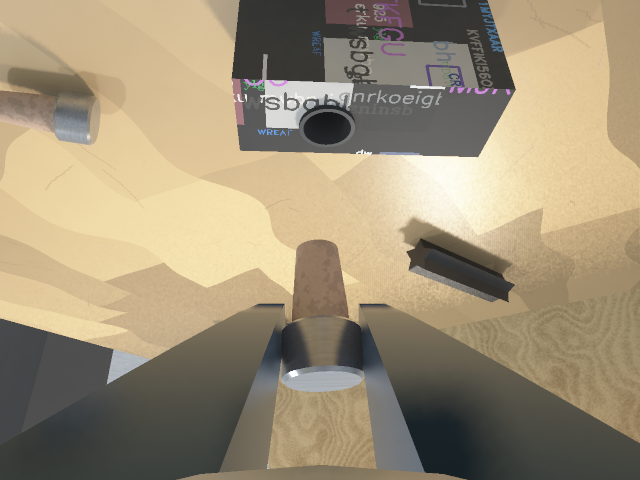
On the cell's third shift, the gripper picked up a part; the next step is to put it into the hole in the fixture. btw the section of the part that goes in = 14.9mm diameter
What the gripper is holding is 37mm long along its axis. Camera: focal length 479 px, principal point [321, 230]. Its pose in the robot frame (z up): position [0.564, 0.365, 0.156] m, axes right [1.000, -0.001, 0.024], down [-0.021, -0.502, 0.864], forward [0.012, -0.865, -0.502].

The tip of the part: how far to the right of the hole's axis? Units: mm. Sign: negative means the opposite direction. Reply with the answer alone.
-4.2
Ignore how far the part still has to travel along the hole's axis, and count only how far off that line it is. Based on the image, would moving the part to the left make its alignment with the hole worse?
Yes
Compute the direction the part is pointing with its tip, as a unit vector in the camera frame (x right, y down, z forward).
[-0.05, -0.85, 0.53]
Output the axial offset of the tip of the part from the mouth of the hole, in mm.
43.6
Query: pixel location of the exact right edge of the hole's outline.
[351, 128]
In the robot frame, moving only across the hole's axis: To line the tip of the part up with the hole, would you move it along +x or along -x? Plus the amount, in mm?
4.2 mm +x
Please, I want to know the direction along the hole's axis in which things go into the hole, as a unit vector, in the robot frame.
[0.00, 0.00, -1.00]
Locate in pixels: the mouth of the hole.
[327, 129]
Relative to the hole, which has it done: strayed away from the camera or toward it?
away
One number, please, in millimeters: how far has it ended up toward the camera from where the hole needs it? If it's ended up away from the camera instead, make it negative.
-2.5 mm
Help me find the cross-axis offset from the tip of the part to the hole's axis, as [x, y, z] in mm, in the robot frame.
[4.2, 2.5, 0.0]
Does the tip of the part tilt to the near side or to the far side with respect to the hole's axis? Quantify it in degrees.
2° to the far side
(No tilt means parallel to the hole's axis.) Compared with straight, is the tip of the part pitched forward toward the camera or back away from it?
The tip is pitched back away from the camera.
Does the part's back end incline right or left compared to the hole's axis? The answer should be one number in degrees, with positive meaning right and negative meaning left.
1
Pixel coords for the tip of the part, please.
[317, 250]
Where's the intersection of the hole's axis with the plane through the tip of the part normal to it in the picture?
[331, 245]
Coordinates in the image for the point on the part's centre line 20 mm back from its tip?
[320, 315]
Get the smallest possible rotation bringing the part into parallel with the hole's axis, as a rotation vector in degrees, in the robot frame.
[2, -1, 0]
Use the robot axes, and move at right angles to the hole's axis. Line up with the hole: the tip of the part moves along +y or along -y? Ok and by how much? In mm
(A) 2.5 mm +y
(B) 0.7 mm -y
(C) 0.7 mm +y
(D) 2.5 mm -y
A
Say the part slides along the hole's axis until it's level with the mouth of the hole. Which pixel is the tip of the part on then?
[314, 134]
